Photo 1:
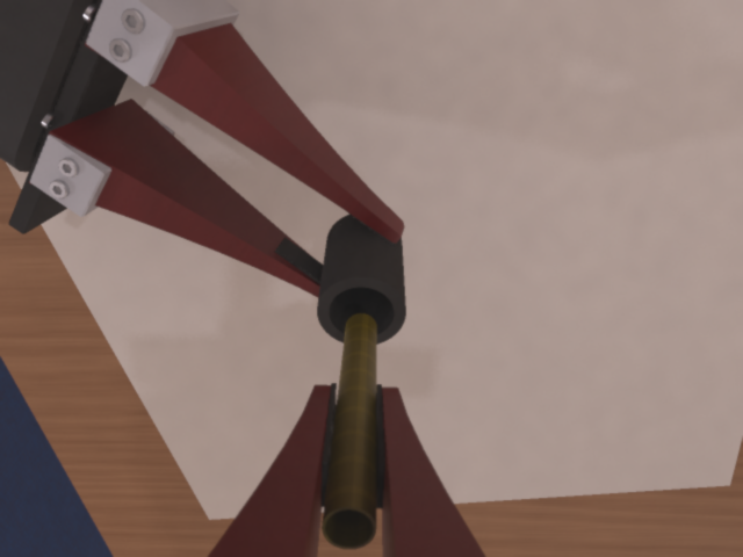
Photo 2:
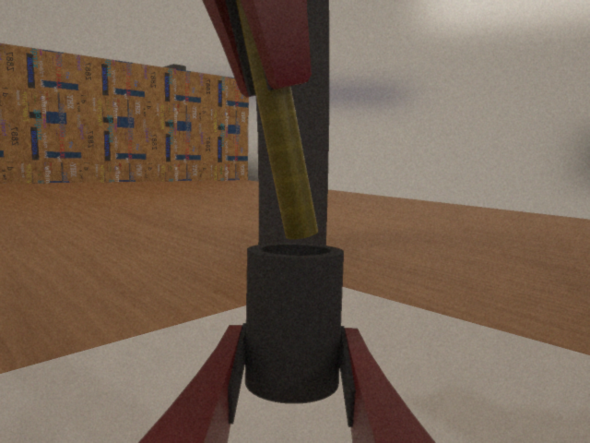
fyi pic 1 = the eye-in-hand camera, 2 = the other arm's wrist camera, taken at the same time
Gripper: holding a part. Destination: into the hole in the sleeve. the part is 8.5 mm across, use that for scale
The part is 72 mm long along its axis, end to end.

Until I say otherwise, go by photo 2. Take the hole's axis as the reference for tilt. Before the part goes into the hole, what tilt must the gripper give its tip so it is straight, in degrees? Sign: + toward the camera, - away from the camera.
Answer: +9°
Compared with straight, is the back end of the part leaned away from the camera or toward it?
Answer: Toward the camera
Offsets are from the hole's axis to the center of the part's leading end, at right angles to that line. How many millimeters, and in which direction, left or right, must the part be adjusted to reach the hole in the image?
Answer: 1.5 mm, left
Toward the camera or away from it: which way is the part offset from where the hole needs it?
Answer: Away
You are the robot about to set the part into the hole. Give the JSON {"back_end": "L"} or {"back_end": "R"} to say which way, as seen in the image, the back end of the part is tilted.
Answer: {"back_end": "L"}
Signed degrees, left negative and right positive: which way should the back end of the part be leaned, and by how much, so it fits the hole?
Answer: +13°
